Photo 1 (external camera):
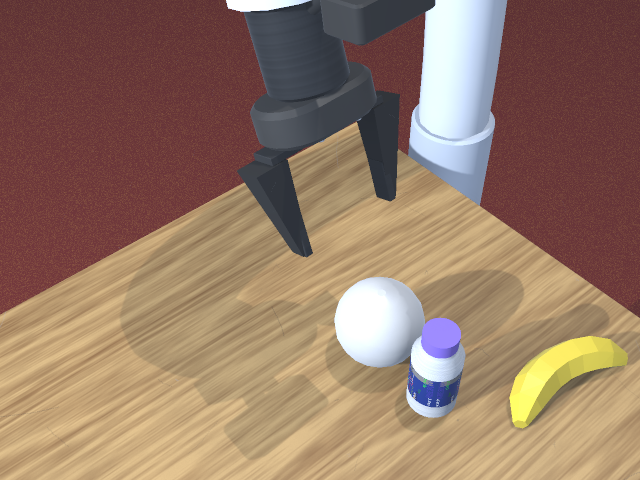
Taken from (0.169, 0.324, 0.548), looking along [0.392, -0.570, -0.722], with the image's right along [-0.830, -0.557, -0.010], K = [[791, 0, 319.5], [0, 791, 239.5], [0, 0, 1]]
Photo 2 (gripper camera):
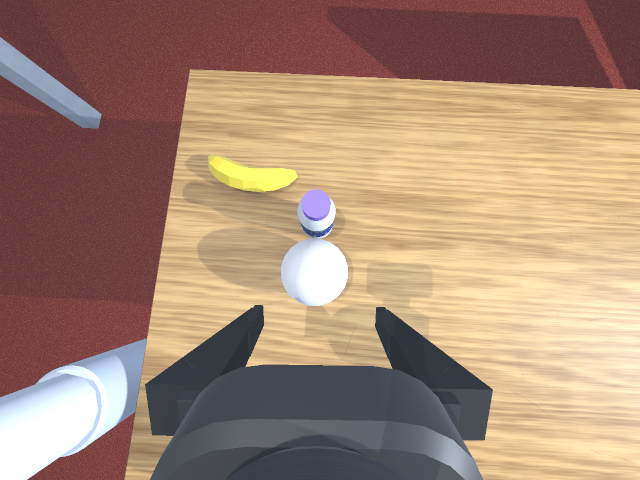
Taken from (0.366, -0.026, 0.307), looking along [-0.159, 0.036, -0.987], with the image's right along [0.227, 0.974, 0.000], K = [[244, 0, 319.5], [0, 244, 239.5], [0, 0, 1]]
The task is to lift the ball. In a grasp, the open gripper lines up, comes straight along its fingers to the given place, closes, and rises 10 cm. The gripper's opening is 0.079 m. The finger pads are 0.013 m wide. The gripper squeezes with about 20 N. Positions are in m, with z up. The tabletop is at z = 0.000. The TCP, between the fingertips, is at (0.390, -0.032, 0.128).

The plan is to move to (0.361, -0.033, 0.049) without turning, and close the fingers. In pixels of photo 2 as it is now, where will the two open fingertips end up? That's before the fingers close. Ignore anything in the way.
(275, 276) and (350, 277)

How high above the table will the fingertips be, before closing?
0.049 m

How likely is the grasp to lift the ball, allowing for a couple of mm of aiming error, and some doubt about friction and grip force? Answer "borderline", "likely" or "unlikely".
borderline
